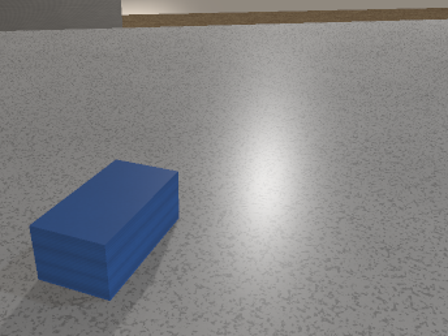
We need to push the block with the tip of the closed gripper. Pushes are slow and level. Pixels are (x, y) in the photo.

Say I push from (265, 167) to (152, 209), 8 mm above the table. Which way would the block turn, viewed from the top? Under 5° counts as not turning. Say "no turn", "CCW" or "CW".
no turn
